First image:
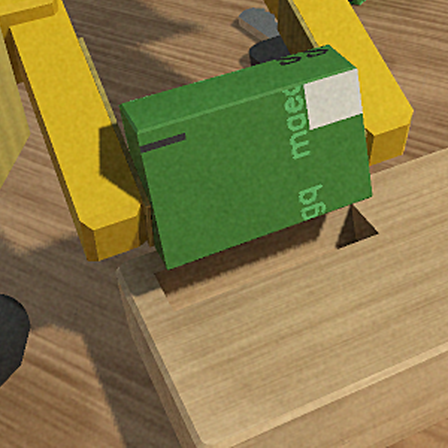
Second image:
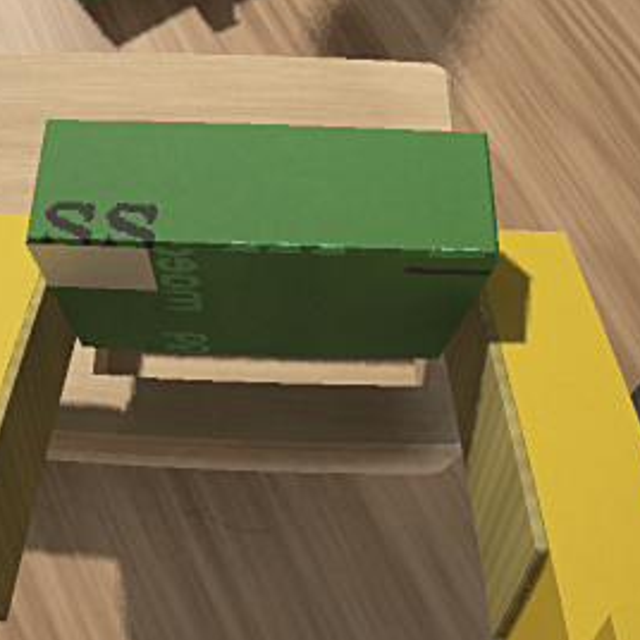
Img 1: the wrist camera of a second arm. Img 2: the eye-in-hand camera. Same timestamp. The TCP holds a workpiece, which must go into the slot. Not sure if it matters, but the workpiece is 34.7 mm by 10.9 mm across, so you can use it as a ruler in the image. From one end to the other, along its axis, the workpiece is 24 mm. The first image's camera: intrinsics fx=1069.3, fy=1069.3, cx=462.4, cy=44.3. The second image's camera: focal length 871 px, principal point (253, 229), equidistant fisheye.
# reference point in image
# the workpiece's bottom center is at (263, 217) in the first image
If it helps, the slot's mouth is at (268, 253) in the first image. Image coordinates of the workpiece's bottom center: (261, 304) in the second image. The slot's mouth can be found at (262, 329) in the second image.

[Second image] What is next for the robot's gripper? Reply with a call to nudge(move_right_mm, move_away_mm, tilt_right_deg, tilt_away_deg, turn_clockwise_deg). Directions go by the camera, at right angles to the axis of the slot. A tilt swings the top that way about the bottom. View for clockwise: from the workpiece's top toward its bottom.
nudge(0.1, -0.1, 0, 0, 0)
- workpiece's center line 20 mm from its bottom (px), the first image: (244, 110)
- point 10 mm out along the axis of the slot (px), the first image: (259, 202)
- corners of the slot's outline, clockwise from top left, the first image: (153, 273), (350, 202), (379, 233), (173, 311)
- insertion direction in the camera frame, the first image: [0.07, 0.90, 0.42]
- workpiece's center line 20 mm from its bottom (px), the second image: (264, 210)
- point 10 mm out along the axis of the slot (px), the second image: (263, 294)
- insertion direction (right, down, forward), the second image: [0.00, 0.44, 0.90]
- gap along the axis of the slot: 7 mm
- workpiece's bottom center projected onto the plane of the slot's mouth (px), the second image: (261, 328)
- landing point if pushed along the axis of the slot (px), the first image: (269, 253)
